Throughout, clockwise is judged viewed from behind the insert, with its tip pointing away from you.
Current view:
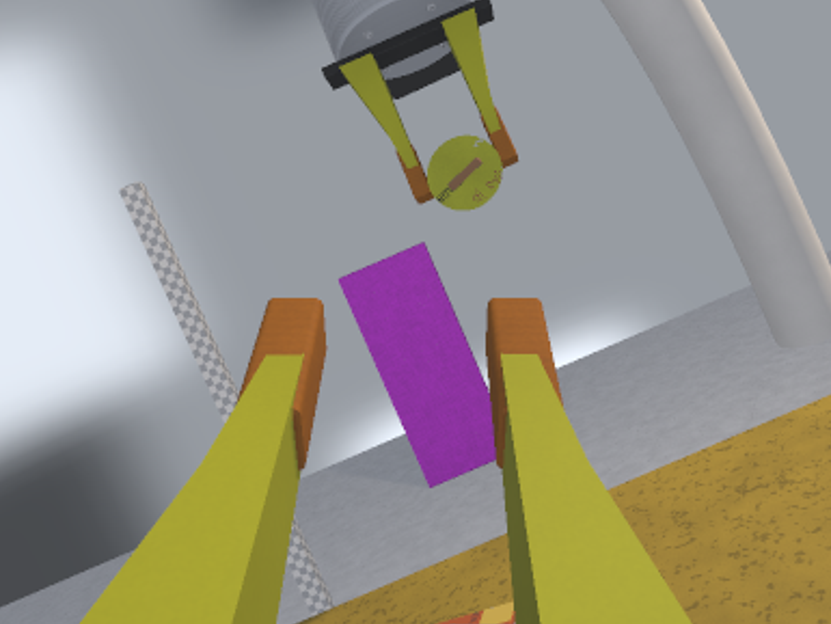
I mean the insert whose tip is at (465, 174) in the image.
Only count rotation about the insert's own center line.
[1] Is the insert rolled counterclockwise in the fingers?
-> No
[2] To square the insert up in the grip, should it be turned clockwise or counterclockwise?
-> Counterclockwise
